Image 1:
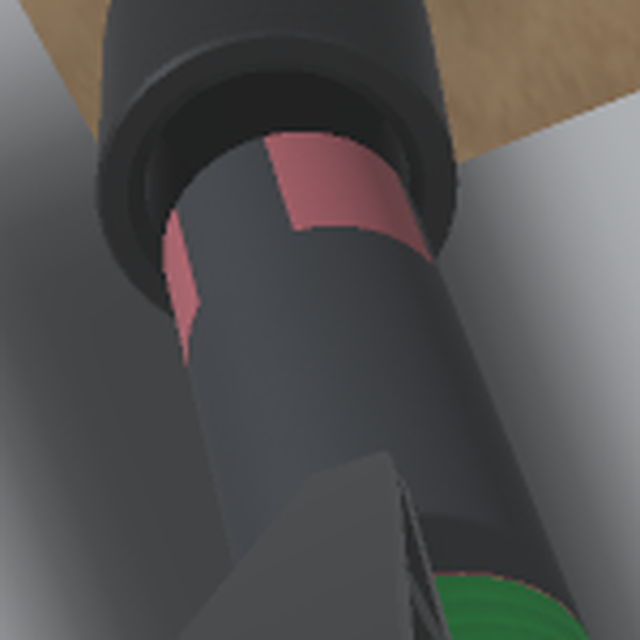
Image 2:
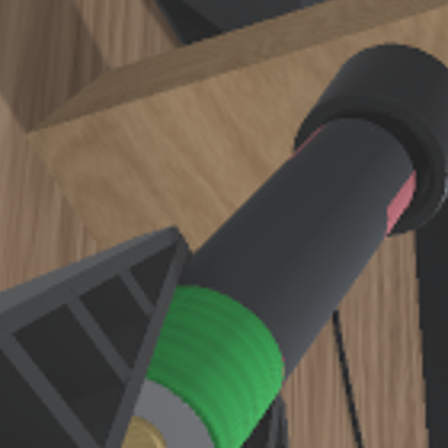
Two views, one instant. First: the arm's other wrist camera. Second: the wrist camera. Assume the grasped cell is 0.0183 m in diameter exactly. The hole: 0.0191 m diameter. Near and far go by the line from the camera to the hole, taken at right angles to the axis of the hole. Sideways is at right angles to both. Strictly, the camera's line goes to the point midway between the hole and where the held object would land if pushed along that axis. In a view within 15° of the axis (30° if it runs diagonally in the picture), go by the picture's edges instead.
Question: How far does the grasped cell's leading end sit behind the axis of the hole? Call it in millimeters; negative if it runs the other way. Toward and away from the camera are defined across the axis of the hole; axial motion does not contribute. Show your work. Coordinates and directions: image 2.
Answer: Image 2: tip at (360, 171), hole at (370, 169)
Image 1: tip at (290, 243), hole at (277, 197)
Let g be the gap along the axis, d the offset away from image 2's camera, and s the offset to the right in image 2
s ≈ -1.3 mm
In image 2 it looks 1.0 mm out along the axis: 0.49 g + 0.87 d + 0.01 s = 1.0
In image 1 it looks 3.3 mm out along the axis: 0.5 g - 0.78 d - 0.39 s = 3.3
Solving: g = 3.9 mm, d = -1.1 mm
=> -1.1

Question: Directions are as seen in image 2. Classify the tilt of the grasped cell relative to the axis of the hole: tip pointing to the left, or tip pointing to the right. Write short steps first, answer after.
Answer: Tip at (360, 171)
50 mm back along its center line: (209, 352)
If it were straight, that would be at (260, 362)
The difference has a component of 50.7 px to the left
At about 8.87 px/mm, that's 50.7 / 8.87 = 5.7 mm
Its back end leans asin(5.7 / 50) = 7° that way, so its tip points to the right
=> right
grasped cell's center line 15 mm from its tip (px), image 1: (326, 358)
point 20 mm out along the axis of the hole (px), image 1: (288, 349)
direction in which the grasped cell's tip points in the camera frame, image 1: [-0.17, -0.59, 0.79]
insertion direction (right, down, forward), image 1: [-0.05, -0.59, 0.81]
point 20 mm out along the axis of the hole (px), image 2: (340, 229)
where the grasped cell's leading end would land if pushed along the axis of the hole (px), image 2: (366, 160)
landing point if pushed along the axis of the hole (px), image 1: (288, 215)

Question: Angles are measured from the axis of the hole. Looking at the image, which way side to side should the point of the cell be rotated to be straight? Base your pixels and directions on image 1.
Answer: Right

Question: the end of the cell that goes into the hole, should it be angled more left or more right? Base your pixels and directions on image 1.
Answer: right
